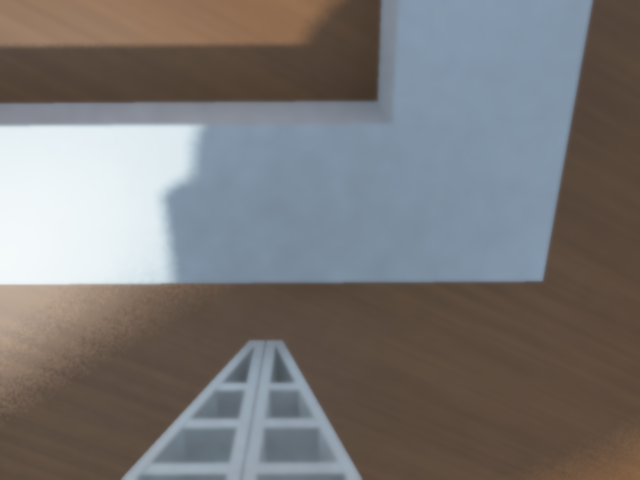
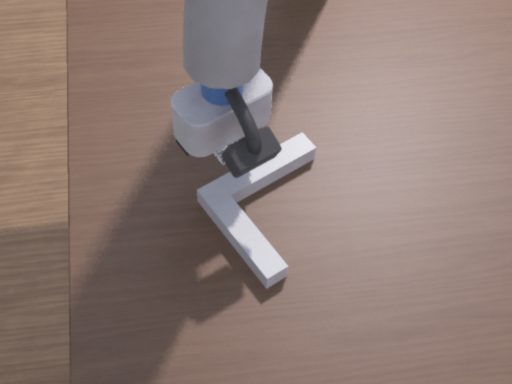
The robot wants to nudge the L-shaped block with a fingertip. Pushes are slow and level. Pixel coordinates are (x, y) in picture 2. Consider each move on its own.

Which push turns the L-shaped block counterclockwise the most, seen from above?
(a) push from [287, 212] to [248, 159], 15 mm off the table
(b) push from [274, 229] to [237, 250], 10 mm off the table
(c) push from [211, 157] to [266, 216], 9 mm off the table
(a)

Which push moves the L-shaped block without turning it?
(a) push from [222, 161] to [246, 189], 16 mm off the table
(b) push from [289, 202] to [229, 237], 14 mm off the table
(a)

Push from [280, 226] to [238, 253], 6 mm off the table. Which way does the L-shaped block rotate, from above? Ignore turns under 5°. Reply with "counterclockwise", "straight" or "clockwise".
clockwise
